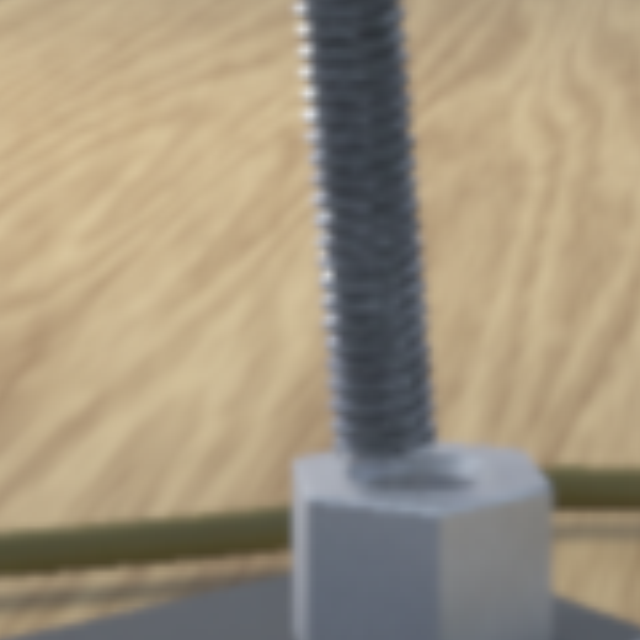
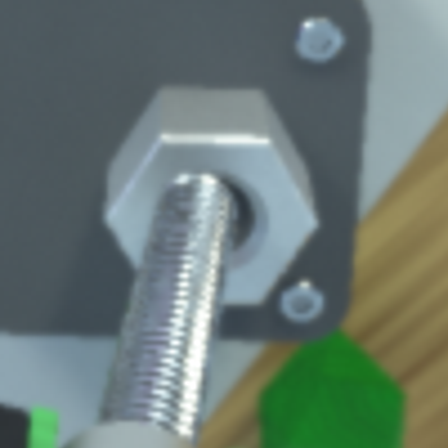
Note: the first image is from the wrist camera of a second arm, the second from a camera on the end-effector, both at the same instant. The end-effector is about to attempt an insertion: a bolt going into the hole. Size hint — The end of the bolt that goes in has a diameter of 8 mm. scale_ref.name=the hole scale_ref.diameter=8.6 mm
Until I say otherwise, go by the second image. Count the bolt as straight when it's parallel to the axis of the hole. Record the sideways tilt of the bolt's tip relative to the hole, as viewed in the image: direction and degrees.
Right, 7°
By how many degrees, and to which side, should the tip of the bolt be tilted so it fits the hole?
7° to the left
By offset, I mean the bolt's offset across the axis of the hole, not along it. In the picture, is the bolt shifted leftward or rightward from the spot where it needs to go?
It's shifted leftward.
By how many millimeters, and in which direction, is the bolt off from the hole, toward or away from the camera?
2.3 mm toward the camera
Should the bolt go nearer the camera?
No
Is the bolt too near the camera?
Yes
